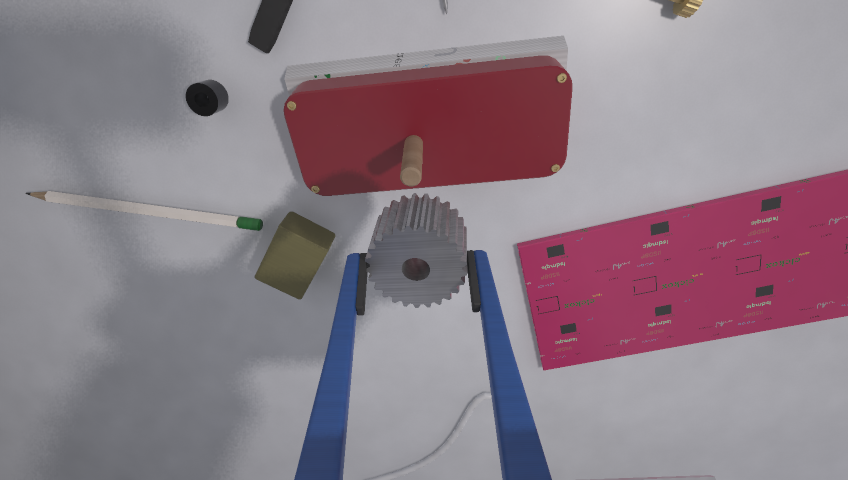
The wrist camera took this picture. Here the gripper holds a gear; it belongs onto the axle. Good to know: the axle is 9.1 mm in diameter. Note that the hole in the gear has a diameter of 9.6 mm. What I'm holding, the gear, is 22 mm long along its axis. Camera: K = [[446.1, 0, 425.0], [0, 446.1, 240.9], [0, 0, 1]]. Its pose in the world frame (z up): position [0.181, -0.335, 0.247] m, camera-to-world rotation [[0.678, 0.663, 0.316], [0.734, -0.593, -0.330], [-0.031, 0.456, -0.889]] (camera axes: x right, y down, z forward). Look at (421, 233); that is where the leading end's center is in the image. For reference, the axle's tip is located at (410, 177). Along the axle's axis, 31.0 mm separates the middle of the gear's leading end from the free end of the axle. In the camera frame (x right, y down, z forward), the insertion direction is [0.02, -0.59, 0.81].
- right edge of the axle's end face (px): (419, 178)
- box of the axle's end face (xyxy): [402, 170, 419, 185]
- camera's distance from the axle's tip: 19.0 cm
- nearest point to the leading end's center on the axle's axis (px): (407, 217)
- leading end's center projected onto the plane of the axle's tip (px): (422, 192)
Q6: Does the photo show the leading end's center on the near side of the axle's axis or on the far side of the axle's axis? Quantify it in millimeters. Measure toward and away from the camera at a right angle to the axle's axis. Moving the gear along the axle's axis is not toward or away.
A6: far side, 6.7 mm
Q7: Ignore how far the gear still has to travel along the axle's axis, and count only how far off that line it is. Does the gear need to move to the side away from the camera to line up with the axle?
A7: No
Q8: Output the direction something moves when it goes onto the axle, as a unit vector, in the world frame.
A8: [-0.12, 0.09, -0.99]
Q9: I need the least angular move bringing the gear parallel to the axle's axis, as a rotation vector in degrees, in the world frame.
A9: [-1, 4, 0]
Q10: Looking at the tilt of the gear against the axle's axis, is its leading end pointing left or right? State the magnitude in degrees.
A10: right, 3.4°
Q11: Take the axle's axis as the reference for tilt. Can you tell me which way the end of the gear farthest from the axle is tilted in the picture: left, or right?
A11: Left
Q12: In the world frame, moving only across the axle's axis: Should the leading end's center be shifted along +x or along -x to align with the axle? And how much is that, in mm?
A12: -x, 8.6 mm
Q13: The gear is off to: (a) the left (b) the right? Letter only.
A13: b
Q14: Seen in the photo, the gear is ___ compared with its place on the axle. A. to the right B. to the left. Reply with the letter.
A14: A
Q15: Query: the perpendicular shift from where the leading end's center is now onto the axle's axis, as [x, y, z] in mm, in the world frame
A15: [-8.6, 1.1, 1.2]
